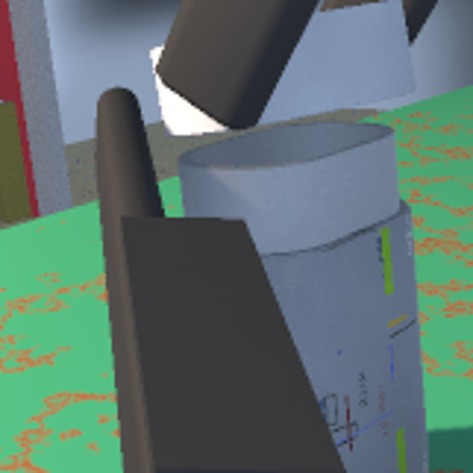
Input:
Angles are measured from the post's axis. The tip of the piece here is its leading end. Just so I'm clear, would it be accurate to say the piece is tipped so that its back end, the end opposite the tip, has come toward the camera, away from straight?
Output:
No

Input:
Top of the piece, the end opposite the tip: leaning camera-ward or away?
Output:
Away

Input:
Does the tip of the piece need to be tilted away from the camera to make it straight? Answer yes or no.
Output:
yes

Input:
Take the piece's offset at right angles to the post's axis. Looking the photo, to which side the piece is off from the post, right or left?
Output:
Right

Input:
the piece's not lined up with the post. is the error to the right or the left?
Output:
to the right

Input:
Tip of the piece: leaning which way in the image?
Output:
Right

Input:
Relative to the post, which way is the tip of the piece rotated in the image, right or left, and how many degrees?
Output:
Right, 5 degrees

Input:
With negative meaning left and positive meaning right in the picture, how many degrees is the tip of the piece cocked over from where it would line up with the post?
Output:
5°
